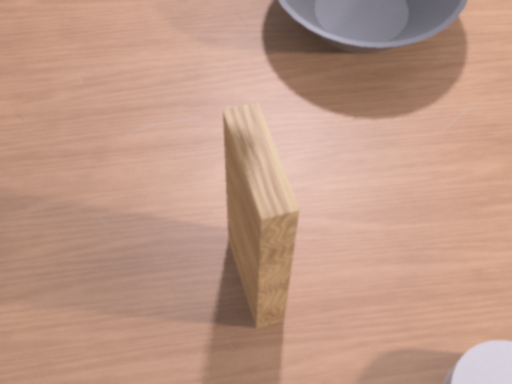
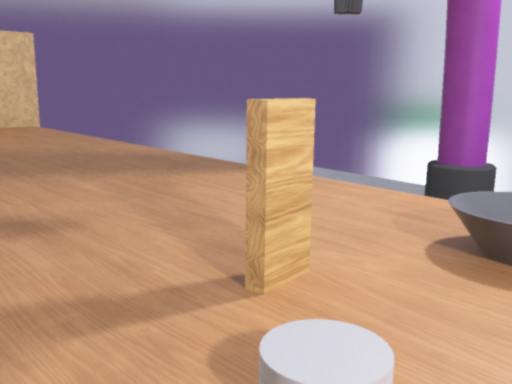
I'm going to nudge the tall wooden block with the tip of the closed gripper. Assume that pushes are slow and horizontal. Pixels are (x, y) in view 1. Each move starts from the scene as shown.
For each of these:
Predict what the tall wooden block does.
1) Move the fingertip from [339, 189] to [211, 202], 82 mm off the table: It starts to tip over.
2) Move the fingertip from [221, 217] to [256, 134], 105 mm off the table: It starts to tip over.
